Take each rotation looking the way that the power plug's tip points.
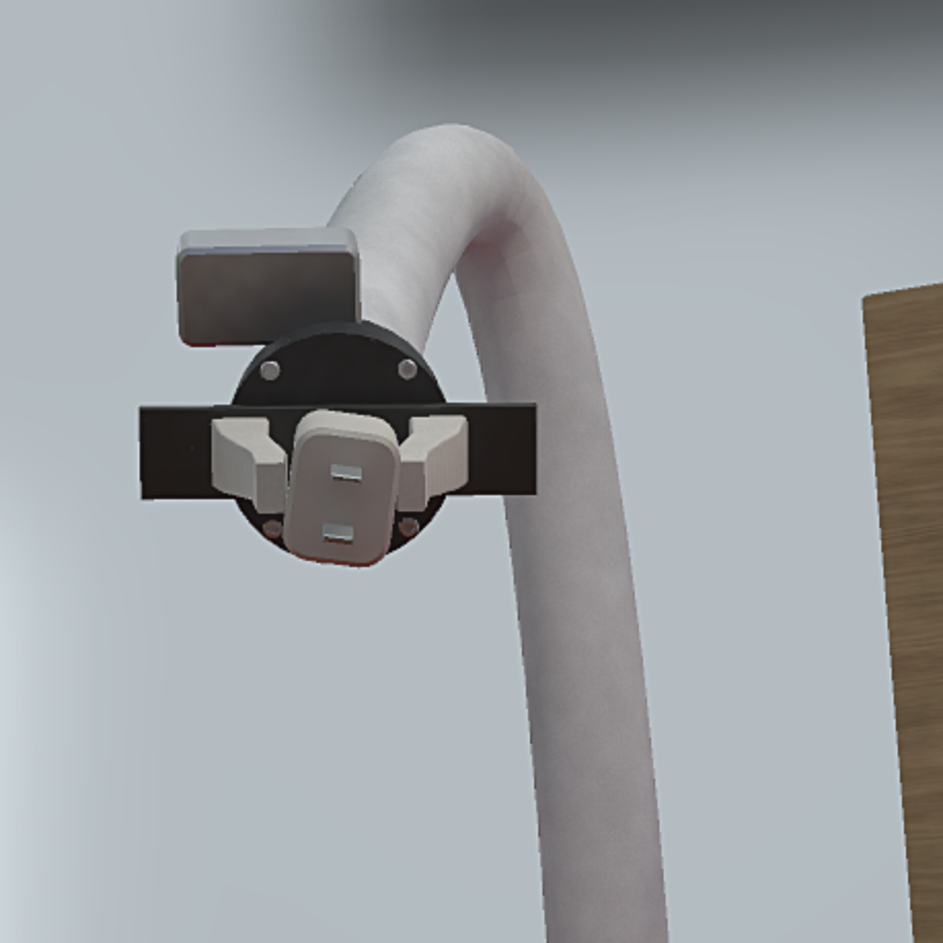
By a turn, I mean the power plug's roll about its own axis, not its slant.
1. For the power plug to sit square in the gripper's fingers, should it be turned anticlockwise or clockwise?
clockwise

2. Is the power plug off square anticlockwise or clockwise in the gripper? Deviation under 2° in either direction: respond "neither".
anticlockwise
